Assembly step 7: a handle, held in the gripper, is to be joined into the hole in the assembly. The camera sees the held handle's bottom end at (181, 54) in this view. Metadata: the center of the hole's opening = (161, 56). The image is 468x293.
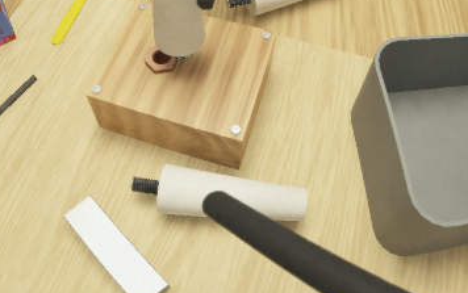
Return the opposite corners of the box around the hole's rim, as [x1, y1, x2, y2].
[152, 49, 170, 63]
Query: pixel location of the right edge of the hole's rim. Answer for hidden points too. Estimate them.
(170, 55)
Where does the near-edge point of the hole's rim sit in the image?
(162, 63)
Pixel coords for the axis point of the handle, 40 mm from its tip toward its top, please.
(177, 11)
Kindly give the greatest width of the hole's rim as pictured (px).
17 px
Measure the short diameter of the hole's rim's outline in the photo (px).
14 px
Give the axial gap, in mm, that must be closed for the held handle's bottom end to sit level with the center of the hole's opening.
3 mm
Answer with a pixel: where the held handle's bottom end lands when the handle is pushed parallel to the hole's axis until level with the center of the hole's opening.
(182, 57)
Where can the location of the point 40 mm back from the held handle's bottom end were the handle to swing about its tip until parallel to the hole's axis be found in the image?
(177, 11)
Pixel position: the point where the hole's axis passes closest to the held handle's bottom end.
(160, 53)
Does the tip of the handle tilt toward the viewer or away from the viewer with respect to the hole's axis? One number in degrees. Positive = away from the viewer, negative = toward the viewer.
0
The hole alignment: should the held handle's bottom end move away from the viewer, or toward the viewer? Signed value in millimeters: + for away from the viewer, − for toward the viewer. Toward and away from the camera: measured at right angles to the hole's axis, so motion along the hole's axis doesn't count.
3
